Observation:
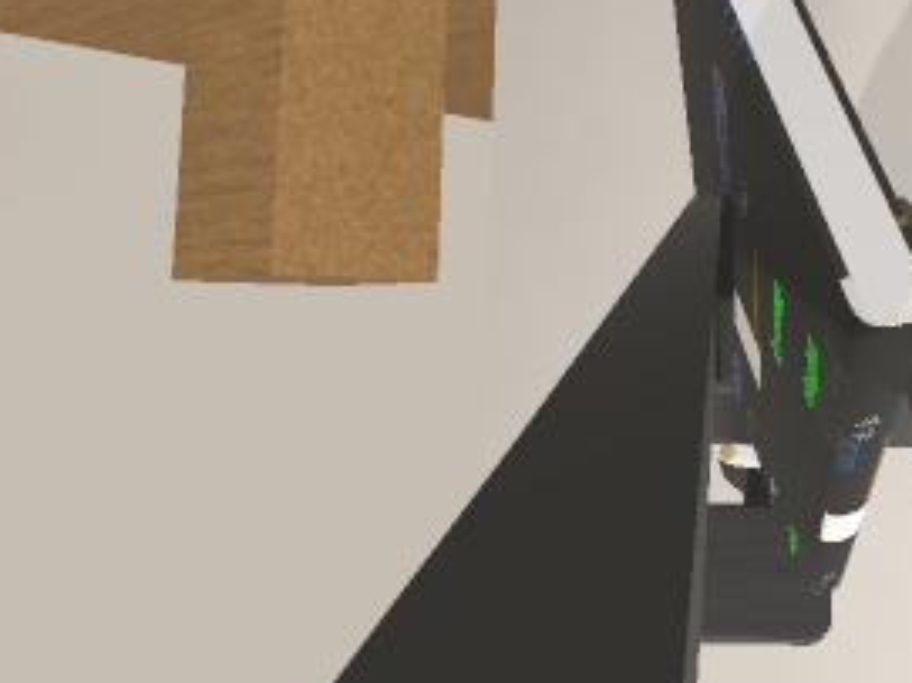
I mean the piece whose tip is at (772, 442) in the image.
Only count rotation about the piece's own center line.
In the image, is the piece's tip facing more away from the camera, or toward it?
away
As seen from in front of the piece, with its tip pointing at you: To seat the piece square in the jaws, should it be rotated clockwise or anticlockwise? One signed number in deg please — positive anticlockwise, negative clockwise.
20
